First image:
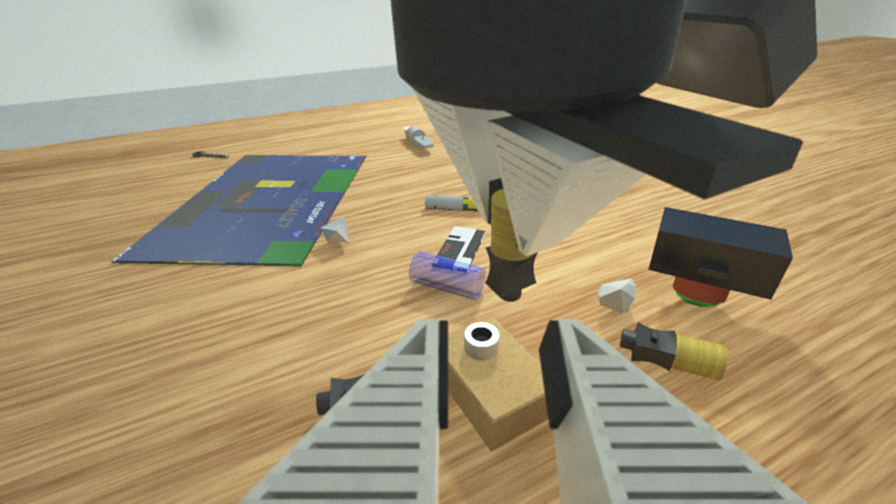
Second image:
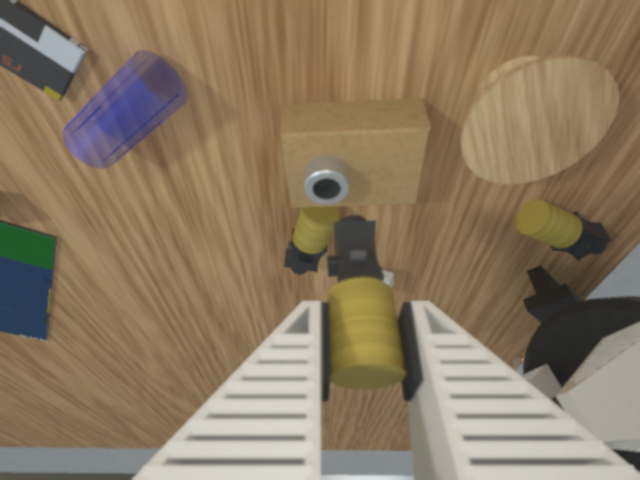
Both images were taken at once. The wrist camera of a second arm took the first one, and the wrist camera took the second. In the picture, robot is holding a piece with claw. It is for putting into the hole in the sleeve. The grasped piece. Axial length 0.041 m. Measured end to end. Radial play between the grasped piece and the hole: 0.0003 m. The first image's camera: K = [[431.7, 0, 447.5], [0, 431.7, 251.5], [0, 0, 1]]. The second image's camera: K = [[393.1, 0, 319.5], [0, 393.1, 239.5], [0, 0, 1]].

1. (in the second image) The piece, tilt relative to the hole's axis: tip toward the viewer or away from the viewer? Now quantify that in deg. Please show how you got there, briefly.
If it were straight, the piece would be seen about 47° from end-on
It's seen about 50° from end-on
Its back end leans 50 - 47 = 3° away from the viewer, so its tip points toward the viewer
So: 3° toward

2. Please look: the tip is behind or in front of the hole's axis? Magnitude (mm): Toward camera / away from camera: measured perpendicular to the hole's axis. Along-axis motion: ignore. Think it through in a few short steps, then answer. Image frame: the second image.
The second image: tip at (353, 225), hole at (326, 189)
The first image: tip at (510, 294), hole at (481, 334)
Let g be the gap along the axis, d the offset away from the second image's camera, and s the offset to the right in the second image
s ≈ 7.4 mm
In the second image it looks 9.6 mm out along the axis: 0.67 g + 0.74 d - 0.03 s = 9.6
In the first image it looks 15.0 mm out along the axis: 0.72 g - 0.4 d - 0.56 s = 15.0
Solving: g = 22.6 mm, d = -7.2 mm
So: 7.2 mm in front

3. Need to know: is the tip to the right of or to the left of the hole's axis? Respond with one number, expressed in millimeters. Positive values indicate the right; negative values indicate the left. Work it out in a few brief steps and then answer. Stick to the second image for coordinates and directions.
Tip at (353, 225), hole at (326, 189)
Gap along the axis ≈ 22.6 mm
Pushed straight in, it lands at (349, 170)
Its miss has a component of 23.6 px to the right
Scale that way ≈ 3.2 px/mm
Offset = 23.6 / 3.2 = 7.4 mm
So: 7.4
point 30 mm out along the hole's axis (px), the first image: (483, 274)
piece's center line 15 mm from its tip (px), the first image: (511, 262)
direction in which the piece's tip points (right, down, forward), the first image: [0.04, 0.81, 0.58]
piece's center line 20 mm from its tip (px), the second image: (359, 289)
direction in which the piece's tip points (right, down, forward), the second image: [-0.02, -0.79, 0.62]
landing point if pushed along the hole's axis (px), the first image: (506, 338)

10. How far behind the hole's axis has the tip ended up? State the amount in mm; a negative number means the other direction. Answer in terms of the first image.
-1.5
